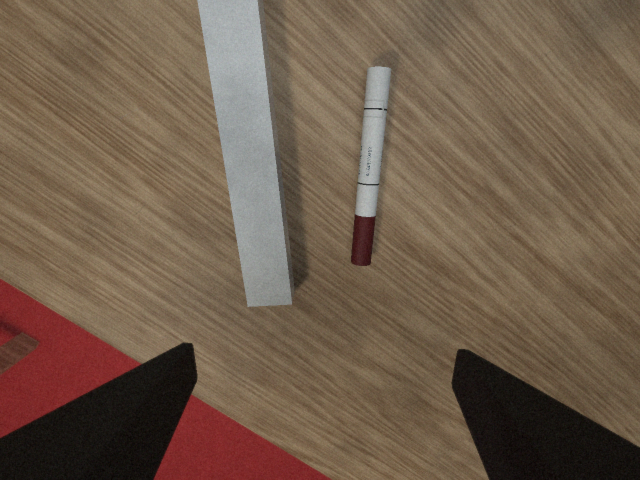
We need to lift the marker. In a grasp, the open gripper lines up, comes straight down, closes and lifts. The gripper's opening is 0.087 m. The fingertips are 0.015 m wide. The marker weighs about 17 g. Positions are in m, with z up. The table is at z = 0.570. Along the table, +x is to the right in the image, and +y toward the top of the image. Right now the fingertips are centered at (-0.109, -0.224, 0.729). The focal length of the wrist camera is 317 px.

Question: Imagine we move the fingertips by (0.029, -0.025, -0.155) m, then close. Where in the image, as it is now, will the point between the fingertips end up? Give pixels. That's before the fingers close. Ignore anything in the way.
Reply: (360, 259)

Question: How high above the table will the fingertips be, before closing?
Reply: 0.004 m

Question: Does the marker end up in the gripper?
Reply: Yes

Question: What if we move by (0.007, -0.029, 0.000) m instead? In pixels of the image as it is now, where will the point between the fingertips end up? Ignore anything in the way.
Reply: (341, 428)

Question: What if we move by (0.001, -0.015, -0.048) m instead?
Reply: (326, 321)

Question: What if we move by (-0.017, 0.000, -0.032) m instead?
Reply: (285, 311)

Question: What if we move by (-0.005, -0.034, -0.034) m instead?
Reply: (314, 373)
